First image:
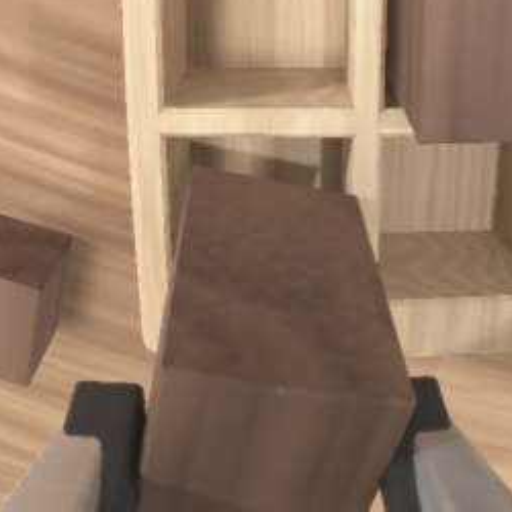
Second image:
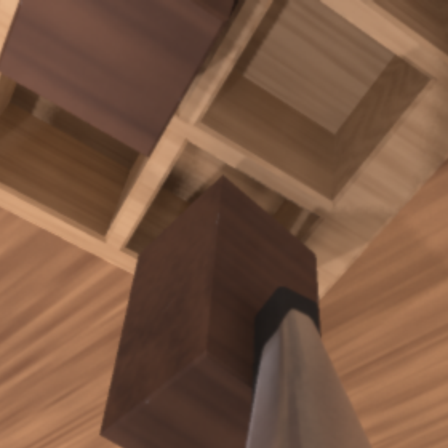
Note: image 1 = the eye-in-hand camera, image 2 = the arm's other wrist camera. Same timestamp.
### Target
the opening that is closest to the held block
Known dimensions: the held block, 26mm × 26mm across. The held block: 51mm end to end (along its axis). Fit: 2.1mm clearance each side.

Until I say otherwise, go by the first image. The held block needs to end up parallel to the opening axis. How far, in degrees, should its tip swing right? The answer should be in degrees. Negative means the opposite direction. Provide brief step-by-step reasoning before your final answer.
Tip at (257, 250)
50 mm back along its center line: (264, 474)
If it were straight, that would be at (237, 457)
The difference has a component of 28.7 px right
At about 9.44 px/mm, that's 28.7 / 9.44 = 3.0 mm
Its rear end leans asin(3.0 / 50) = 3° that way, so its tip points left
=> 3
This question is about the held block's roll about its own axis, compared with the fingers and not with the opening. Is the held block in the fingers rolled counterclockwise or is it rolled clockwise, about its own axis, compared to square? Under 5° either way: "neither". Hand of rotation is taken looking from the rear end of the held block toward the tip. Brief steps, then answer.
Across its tip, its midline runs from (181, 235) to (332, 263)
Square in the fingers, that would run from (180, 250) to (335, 248)
So it's rolled about 13° clockwise
=> Clockwise
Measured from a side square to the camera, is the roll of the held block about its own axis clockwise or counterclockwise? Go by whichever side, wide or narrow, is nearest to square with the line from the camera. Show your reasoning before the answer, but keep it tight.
Across its tip, its midline runs from (181, 235) to (332, 263)
Square to the camera, that would run from (180, 251) to (335, 247)
So it's rolled about 13° clockwise
=> Clockwise
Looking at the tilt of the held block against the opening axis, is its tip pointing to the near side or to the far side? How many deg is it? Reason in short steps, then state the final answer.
If it were straight, the held block would be seen about 27° from end-on
It's seen about 30° from end-on
Its rear end leans 30 - 27 = 3° to the far side, so its tip points to the near side
=> Near side, 3°
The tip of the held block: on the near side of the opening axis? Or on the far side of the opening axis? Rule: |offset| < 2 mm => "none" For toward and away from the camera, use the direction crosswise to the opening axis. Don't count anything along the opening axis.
Far side
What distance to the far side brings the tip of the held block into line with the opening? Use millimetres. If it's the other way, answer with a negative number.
-2.7
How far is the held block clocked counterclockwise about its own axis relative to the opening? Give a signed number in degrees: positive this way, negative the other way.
-13
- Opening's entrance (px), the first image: (259, 224)
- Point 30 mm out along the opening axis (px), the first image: (249, 321)
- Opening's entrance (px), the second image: (218, 235)
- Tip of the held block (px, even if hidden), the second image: (227, 253)
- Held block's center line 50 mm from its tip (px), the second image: (213, 434)
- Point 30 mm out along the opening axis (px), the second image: (198, 331)
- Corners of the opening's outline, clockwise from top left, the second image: (187, 143), (318, 220), (244, 311), (123, 249)
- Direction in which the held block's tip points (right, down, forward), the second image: [0.00, -0.71, 0.71]
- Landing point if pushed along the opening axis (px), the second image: (229, 241)
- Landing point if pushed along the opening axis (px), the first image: (258, 239)
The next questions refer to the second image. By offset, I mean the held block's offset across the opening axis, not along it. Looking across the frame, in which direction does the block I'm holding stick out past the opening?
To the right.
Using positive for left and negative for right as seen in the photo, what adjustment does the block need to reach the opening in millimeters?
+2.5 mm
